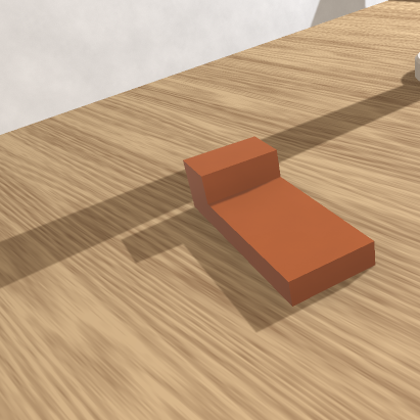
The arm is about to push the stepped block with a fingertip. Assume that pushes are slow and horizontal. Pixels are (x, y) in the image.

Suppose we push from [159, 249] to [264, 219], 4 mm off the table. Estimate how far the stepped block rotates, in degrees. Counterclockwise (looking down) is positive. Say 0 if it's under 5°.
0
